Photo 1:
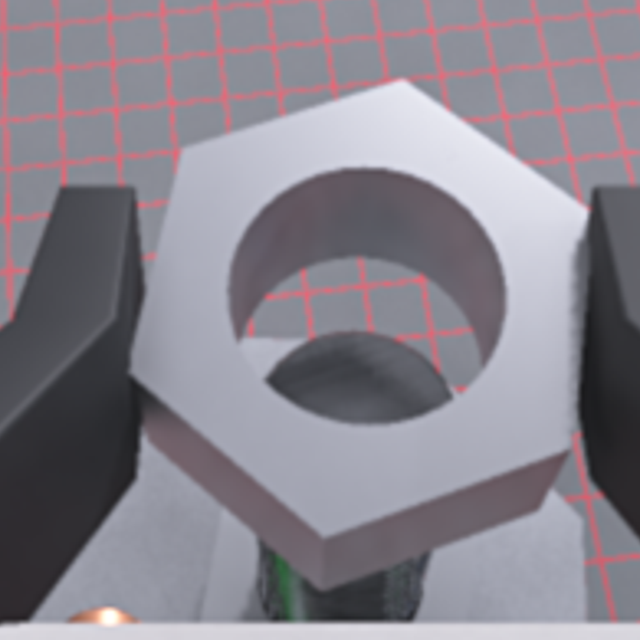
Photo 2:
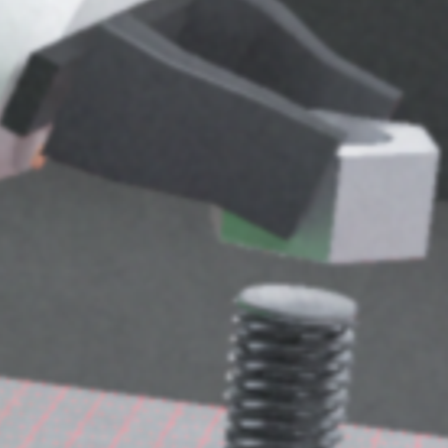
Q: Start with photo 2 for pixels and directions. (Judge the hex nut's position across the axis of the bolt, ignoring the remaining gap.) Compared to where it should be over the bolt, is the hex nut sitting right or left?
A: right
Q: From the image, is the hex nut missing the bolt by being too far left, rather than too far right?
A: No
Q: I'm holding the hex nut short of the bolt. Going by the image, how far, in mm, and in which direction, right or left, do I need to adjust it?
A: 2 mm, left
